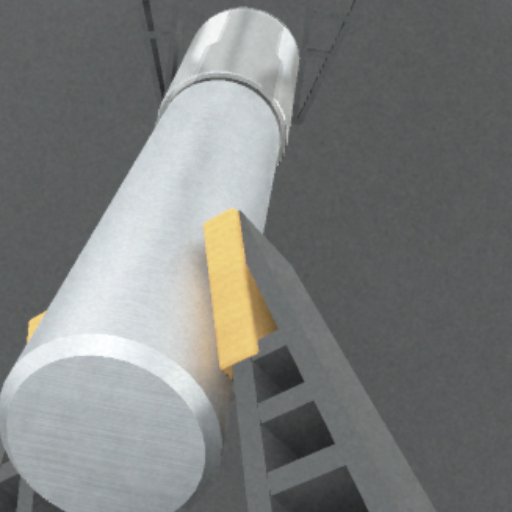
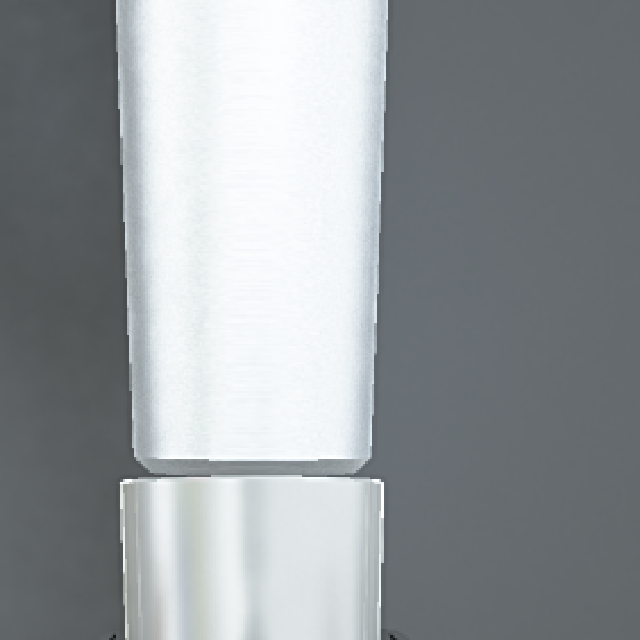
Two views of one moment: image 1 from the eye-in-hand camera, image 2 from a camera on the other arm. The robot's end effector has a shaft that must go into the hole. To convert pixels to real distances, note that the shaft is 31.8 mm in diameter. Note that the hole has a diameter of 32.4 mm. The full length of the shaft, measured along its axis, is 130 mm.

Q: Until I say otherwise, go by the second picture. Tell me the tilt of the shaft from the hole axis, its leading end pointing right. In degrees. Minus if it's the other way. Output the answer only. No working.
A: 0
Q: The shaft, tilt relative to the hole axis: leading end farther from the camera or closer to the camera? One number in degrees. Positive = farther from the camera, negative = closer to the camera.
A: 5
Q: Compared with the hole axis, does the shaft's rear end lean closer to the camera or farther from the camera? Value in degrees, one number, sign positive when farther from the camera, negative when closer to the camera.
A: -5
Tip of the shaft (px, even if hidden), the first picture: (219, 136)
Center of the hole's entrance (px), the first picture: (220, 134)
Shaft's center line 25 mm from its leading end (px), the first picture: (207, 169)
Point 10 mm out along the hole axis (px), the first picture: (215, 149)
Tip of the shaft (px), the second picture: (252, 471)
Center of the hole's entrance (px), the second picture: (252, 481)
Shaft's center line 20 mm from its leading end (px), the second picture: (252, 312)
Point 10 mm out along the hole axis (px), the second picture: (251, 404)
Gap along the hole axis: 1 mm
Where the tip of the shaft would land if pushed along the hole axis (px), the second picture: (252, 481)
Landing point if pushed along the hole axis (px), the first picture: (220, 134)
